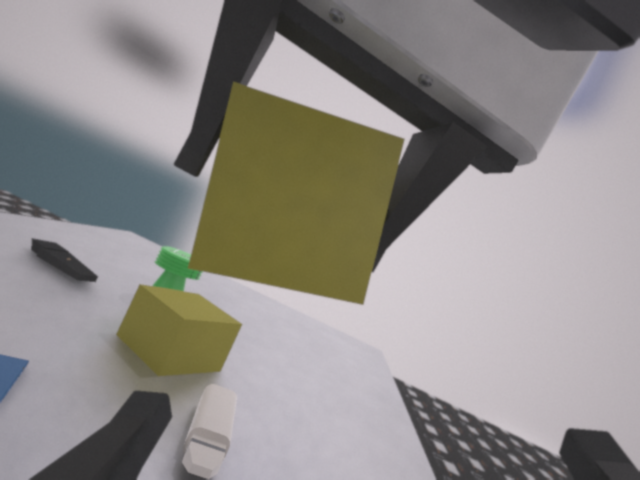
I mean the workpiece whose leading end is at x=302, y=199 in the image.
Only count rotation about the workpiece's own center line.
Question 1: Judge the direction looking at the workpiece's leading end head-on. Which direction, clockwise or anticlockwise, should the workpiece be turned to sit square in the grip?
clockwise

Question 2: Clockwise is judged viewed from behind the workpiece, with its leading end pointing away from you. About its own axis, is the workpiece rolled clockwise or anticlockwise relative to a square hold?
clockwise
